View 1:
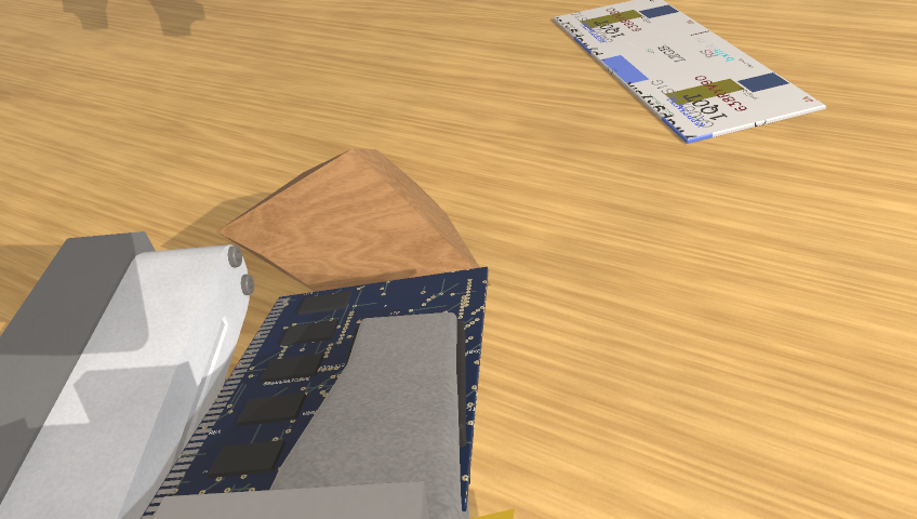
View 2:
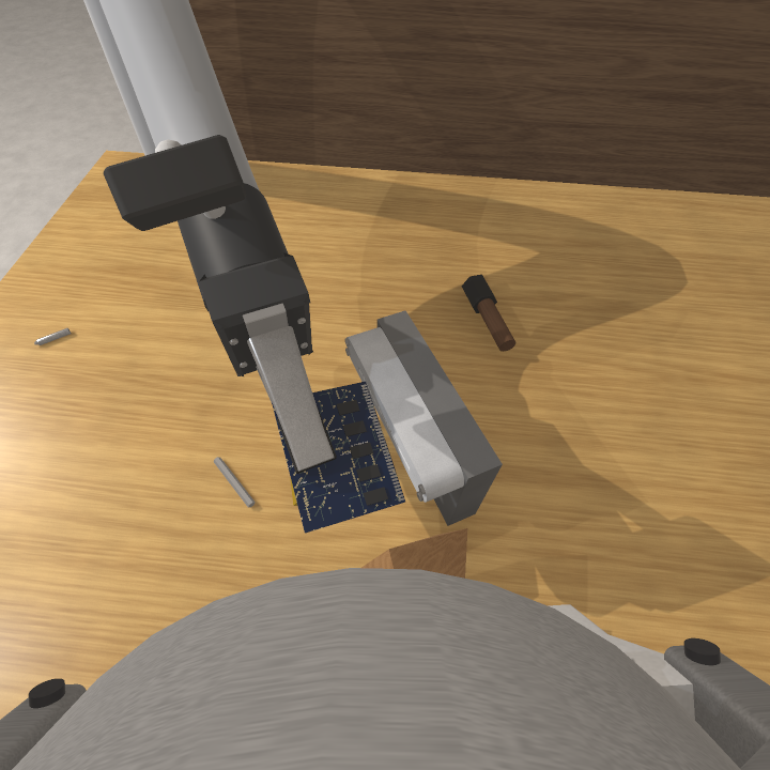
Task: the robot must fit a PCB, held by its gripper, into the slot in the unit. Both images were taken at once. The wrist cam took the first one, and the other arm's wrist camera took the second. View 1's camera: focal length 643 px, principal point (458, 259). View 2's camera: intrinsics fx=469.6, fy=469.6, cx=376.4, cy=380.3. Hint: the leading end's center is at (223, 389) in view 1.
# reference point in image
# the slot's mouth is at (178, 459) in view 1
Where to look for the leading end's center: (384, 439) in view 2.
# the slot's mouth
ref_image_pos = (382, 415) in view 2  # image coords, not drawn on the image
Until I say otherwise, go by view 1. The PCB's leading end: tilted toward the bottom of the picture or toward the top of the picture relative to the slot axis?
down

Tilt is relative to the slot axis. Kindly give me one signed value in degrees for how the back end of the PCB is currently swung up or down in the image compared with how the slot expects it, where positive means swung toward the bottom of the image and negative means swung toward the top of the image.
-1.9°

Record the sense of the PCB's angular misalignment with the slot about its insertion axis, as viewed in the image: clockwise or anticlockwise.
clockwise

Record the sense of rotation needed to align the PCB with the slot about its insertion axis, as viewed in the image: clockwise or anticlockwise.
anticlockwise

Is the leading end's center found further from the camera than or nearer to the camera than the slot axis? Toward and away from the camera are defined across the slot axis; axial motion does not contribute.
further

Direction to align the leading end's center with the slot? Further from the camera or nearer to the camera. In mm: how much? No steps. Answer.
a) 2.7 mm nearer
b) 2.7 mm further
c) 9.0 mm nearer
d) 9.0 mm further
c

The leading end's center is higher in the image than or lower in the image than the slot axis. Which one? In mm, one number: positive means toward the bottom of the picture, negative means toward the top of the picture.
-14.3

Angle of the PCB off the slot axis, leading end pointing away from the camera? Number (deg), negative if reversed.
7.6

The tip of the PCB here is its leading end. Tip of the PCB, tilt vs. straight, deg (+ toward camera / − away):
-7.6°
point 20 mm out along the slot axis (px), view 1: (270, 452)
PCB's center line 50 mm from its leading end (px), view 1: (433, 364)
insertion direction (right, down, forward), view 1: [-0.99, 0.09, 0.05]
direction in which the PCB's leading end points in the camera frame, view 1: [-0.97, 0.15, 0.17]
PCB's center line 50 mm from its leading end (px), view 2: (305, 459)
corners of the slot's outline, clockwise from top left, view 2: (359, 368), (408, 465), (408, 467), (359, 370)
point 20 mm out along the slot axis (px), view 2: (352, 425)
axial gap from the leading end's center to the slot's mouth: 5.7 mm
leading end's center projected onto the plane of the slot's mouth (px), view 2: (393, 435)
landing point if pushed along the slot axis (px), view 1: (199, 391)
